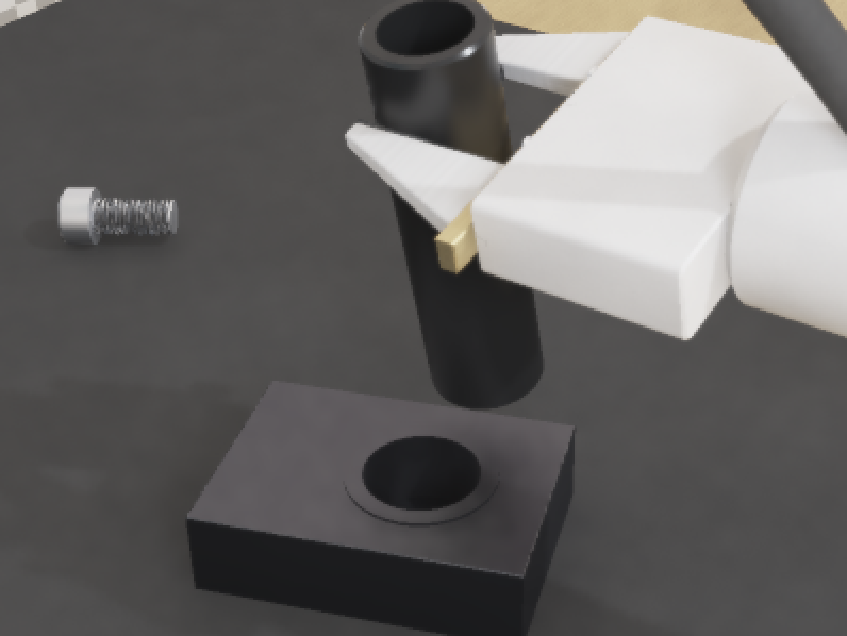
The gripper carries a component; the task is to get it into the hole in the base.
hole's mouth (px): (421, 472)
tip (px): (487, 368)
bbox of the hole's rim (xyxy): [362, 436, 480, 510]
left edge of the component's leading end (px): (431, 374)
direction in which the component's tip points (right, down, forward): [0.15, 0.73, 0.66]
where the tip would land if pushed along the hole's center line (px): (487, 419)
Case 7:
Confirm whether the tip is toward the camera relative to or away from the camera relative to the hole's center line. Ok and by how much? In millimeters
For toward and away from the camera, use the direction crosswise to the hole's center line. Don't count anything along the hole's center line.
28 mm away
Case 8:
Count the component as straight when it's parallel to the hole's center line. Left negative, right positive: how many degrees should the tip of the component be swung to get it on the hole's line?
-7°
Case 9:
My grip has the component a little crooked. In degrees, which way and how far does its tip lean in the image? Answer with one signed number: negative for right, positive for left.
-7°
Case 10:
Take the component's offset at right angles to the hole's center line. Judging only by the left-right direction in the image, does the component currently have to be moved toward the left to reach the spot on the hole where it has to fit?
Yes
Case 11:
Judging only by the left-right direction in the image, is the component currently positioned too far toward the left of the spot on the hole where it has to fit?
No
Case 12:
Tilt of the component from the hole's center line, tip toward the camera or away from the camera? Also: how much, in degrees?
10° away
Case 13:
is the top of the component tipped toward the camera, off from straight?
yes
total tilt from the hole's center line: 12°
